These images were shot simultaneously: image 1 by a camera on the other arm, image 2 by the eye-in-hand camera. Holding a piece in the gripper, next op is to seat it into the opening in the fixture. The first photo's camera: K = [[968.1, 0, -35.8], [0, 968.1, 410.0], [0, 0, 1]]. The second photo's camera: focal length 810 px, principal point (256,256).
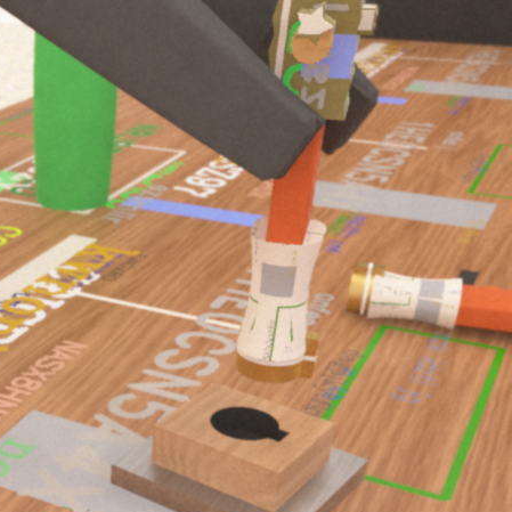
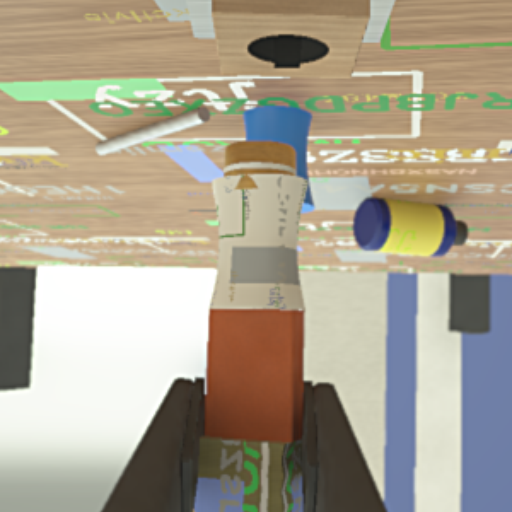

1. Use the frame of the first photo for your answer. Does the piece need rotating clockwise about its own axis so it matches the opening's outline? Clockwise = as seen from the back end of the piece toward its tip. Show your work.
Across its tip, its midline runs from (231,363) to (305,374)
Matched to the opening, that would run from (236,359) to (301,379)
So it's rolled about 21° counterclockwise
So: yes
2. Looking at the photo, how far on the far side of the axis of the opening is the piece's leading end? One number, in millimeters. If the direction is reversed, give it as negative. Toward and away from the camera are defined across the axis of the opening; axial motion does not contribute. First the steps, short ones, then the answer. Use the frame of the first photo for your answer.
The first photo: tip at (268,369), opening at (244,423)
The second photo: tip at (260,149), opening at (288,50)
Let g be the gap along the axis, d the offset away from the first photo's camera, and s the offset to the right in the first photo
s ≈ 3.9 mm
In the first photo it looks 13.8 mm out along the axis: 0.87 g + 0.49 d = 13.8
In the second photo it looks -5.5 mm across the axis (right is positive): 0.91 d + 0.41 s = -5.5
Solving: g = 20.3 mm, d = -7.8 mm
So: -7.8
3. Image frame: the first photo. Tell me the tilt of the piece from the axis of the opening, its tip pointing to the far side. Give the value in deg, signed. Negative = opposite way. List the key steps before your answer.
Tip at (268,369)
50 mm back along its center line: (297,166)
If it were straight, that would be at (296,167)
The difference has a component of 0.4 px to the far side
At about 1.24 px/mm, that's 0.4 / 1.24 = 0.3 mm
Its back end leans asin(0.3 / 50) = 0° that way
So: 0
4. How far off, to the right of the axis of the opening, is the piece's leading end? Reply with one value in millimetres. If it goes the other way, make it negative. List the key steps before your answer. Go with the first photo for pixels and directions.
Tip at (268,369), opening at (244,423)
Gap along the axis ≈ 20.3 mm
Pushed straight in, it lands at (258,439)
Its miss has a component of 15.8 px right
Scale that way ≈ 4.01 px/mm
Offset = 15.8 / 4.01 = 3.9 mm
So: 3.9
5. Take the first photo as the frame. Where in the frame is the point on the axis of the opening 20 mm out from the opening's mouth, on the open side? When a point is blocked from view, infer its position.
(253,355)
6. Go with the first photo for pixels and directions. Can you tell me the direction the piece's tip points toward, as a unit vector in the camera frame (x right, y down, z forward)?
[0.02, 0.87, 0.49]
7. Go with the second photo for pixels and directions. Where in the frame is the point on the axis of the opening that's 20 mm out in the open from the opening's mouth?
(285,140)
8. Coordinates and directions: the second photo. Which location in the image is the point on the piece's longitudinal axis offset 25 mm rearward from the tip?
(257,261)
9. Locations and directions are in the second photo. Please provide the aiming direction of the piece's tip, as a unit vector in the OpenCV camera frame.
[0.03, -0.99, 0.11]
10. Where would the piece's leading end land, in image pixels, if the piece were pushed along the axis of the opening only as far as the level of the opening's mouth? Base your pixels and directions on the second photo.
(263,60)
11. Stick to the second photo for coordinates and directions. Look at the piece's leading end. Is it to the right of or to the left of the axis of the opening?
left
